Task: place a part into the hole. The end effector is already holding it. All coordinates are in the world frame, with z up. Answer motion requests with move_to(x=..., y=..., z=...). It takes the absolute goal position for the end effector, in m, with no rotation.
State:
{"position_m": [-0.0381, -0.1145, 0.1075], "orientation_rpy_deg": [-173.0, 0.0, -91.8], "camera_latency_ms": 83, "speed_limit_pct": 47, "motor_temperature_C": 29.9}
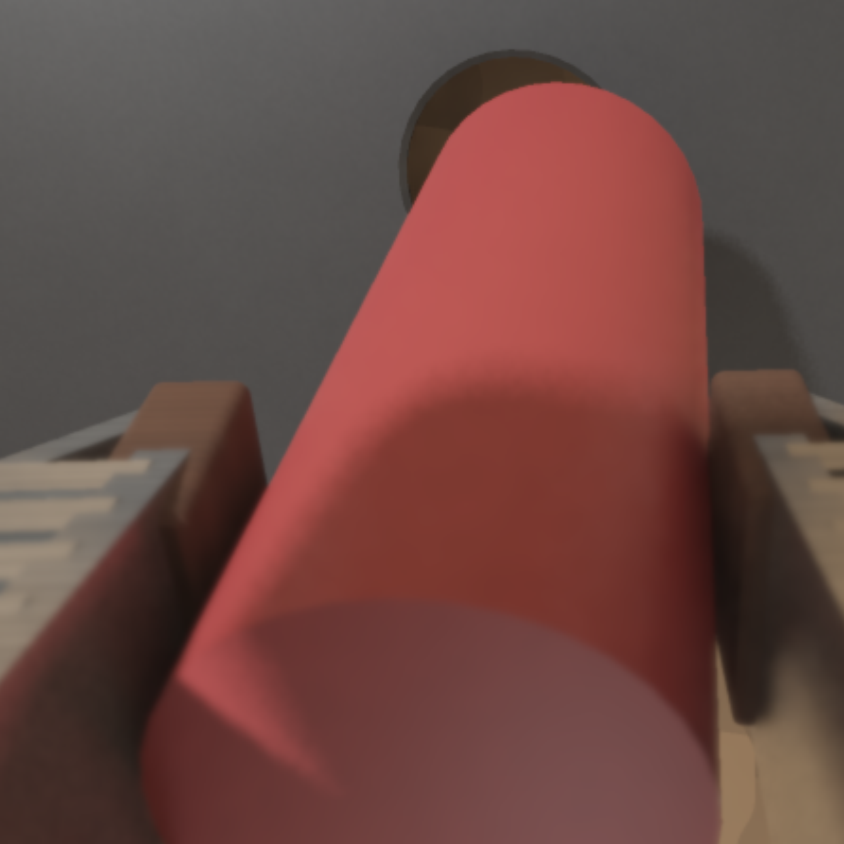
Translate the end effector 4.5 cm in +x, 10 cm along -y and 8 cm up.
move_to(x=0.0069, y=-0.2145, z=0.1875)
